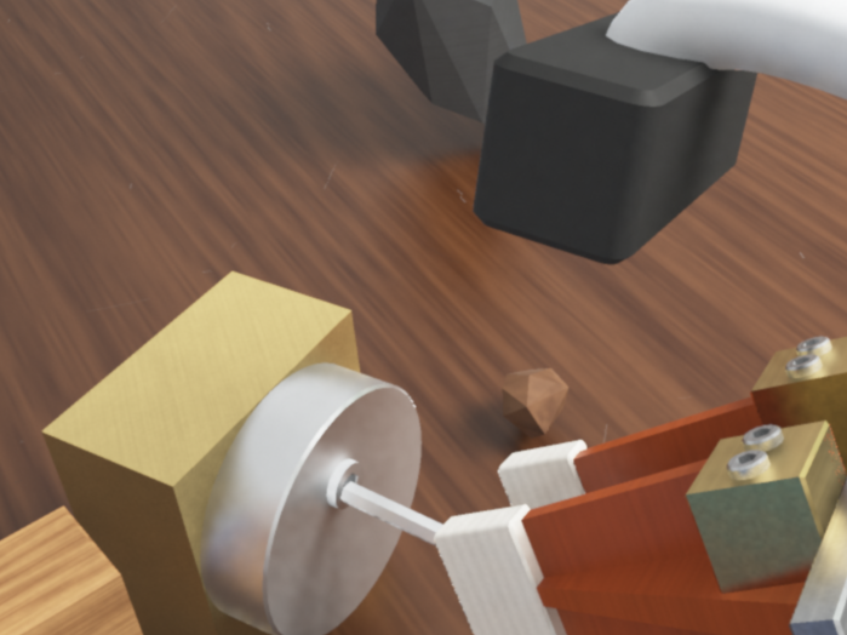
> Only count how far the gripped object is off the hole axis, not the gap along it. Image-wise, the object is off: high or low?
Low
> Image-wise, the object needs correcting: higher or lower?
Higher
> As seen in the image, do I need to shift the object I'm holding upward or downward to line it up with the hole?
upward
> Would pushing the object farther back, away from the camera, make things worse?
No
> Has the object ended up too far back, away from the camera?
No
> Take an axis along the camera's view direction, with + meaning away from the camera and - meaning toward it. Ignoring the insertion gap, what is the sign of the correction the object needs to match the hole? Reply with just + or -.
+
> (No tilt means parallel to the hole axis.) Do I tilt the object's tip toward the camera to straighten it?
Yes.
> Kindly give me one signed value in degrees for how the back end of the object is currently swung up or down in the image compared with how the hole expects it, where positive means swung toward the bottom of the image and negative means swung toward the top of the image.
+3°
